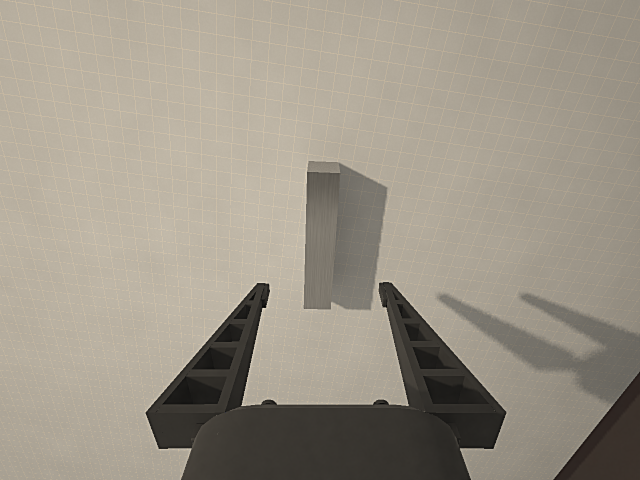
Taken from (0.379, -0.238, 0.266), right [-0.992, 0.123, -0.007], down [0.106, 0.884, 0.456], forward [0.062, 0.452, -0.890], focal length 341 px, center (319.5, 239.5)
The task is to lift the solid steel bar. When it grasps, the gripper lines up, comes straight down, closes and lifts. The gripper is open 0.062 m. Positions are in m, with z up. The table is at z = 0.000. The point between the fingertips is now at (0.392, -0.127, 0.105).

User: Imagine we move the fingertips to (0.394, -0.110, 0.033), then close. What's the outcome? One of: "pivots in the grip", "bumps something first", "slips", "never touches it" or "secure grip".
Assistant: never touches it

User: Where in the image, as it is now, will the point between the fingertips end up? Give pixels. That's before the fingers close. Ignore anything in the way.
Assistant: (323, 251)

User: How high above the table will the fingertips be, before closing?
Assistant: 0.033 m

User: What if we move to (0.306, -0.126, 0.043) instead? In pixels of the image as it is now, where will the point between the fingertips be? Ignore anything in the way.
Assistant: (442, 226)

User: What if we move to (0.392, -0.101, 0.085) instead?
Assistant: (328, 301)

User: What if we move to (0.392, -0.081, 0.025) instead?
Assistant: (330, 276)

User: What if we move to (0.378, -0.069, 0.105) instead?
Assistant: (355, 359)
